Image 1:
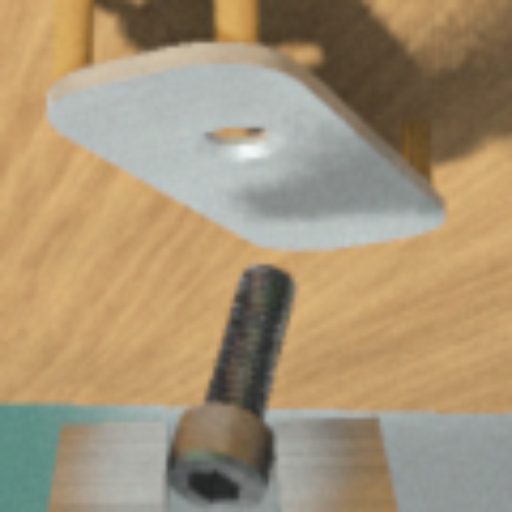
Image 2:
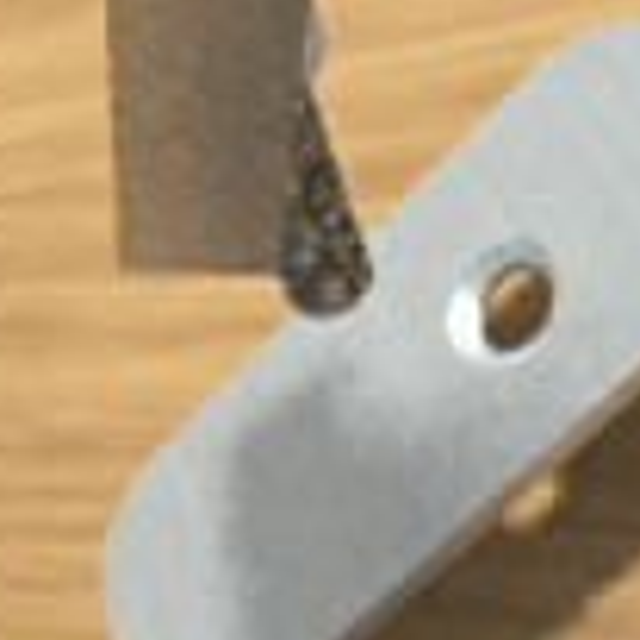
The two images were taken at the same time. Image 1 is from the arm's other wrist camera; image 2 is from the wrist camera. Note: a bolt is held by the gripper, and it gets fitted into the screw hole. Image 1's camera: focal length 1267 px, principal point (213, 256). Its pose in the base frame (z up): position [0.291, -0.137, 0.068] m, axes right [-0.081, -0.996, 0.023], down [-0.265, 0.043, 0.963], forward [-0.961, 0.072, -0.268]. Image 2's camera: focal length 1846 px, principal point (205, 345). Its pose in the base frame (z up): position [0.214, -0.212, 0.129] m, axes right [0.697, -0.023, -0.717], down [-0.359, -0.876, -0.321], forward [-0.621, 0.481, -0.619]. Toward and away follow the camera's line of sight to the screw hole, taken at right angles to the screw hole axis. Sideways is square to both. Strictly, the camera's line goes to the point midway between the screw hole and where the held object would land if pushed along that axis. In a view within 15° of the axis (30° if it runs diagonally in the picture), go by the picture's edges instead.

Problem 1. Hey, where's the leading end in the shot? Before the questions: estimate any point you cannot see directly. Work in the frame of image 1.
(268, 282)

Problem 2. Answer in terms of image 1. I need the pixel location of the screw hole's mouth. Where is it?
(238, 143)

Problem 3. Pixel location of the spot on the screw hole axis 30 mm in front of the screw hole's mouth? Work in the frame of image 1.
(245, 363)

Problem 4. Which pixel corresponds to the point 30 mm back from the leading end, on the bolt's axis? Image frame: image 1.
(218, 466)

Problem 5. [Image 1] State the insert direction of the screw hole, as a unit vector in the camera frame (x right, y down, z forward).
[-0.02, -0.96, 0.27]

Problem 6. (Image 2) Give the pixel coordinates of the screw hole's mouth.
(504, 302)

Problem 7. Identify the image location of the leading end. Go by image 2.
(329, 285)

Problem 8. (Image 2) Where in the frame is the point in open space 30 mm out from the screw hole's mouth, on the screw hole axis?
(273, 176)

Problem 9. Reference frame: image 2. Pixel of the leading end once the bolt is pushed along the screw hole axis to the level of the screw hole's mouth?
(464, 354)

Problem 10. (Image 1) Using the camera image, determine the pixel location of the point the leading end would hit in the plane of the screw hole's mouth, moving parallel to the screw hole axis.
(264, 155)

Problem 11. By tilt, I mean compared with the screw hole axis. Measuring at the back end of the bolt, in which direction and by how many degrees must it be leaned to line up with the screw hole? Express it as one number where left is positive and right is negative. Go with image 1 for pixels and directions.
-13.1°

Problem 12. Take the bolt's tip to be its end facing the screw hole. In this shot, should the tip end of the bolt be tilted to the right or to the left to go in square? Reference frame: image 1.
It should be tilted to the left.

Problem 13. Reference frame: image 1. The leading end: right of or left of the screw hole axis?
Right

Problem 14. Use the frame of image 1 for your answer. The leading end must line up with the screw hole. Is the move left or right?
Left

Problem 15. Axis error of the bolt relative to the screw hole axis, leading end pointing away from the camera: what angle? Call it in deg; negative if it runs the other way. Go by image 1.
28.2

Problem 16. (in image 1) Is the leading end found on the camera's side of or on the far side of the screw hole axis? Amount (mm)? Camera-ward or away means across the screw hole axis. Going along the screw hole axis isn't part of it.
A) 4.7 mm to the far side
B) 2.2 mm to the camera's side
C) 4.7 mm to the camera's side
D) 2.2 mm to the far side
A

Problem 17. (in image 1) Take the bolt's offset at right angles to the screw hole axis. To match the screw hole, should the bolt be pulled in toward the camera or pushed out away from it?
Pulled in
